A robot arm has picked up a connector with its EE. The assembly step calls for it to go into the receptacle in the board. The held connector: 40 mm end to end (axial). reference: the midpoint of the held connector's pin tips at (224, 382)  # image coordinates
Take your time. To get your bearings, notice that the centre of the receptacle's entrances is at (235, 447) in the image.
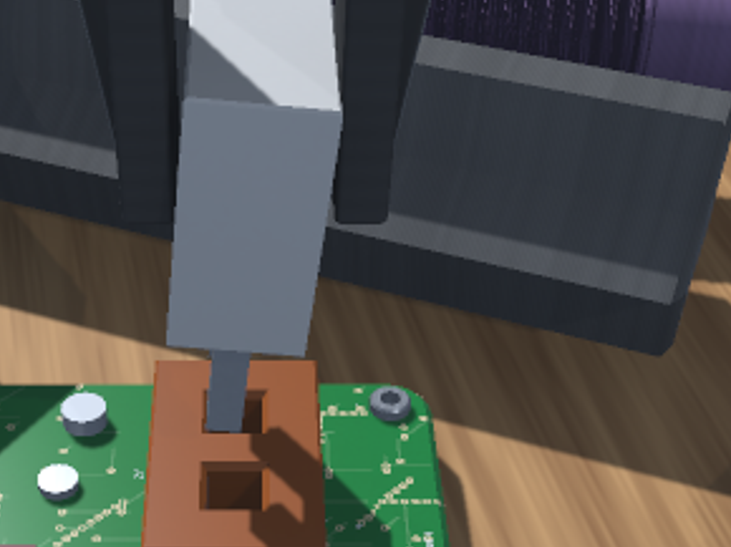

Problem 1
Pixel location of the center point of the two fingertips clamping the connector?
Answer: (254, 179)
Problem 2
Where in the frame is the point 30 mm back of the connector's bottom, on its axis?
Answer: (252, 132)
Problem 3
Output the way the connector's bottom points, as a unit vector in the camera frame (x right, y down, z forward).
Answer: [-0.10, 0.71, 0.70]
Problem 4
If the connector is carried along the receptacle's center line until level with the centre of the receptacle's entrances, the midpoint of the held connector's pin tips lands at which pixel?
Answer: (225, 433)
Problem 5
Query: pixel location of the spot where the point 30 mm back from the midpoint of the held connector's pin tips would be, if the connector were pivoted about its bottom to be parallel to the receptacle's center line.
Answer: (219, 130)
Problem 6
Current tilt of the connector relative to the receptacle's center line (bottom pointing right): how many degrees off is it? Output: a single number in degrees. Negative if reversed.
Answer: -6
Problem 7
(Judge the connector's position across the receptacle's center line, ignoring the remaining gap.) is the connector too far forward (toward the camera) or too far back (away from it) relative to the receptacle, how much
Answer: too far back, 2.3 mm
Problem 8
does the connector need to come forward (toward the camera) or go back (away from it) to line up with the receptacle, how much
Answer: forward, 2.3 mm
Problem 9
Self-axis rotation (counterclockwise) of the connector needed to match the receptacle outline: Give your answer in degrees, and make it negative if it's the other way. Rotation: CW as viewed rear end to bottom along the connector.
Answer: 0
